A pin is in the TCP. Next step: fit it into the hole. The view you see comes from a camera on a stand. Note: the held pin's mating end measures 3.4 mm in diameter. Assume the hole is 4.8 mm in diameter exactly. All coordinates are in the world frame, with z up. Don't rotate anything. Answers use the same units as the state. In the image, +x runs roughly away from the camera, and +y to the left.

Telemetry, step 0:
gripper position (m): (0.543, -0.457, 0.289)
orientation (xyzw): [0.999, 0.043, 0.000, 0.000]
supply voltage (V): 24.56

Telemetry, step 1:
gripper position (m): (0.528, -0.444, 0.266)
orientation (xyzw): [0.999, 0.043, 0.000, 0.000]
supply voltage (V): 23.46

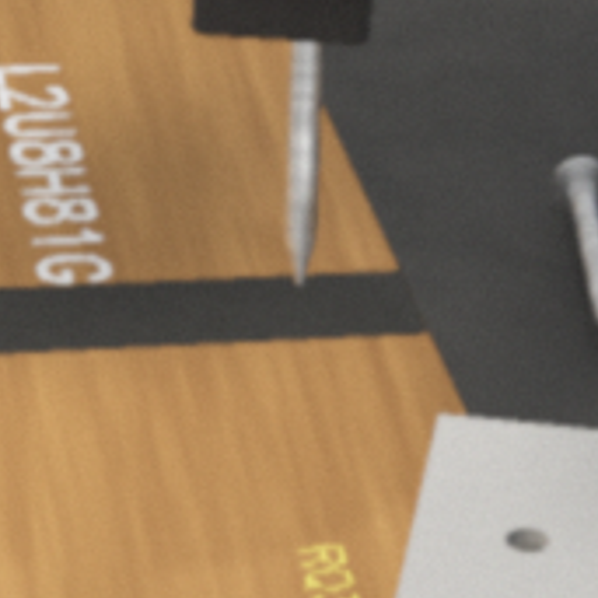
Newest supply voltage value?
23.46 V
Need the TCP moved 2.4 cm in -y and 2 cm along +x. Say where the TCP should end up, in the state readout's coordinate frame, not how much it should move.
(0.548, -0.468, 0.266)
